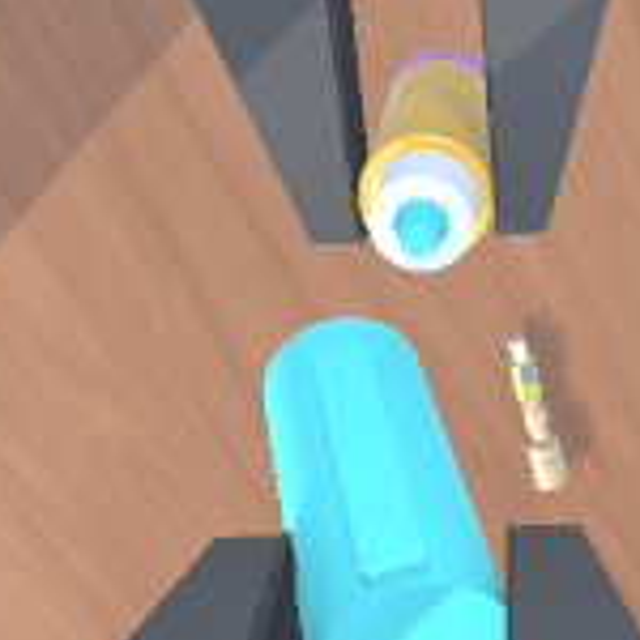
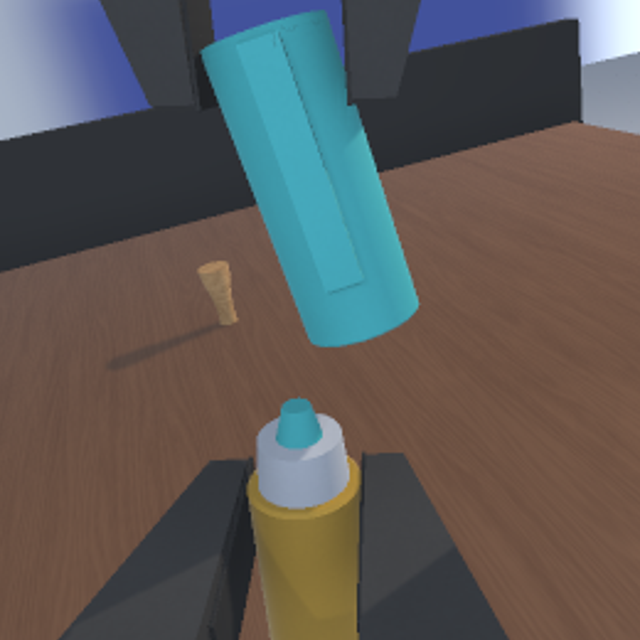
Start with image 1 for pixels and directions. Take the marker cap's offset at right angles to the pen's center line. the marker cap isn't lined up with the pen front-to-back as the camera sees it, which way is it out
back, away from the camera
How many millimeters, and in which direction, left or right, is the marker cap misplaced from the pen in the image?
4.6 mm, left
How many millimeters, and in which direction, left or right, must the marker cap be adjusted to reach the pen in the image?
4.6 mm, right
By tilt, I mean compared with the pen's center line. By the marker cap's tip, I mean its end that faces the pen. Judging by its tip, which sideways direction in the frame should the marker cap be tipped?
Right
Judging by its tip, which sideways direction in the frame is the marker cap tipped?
Left
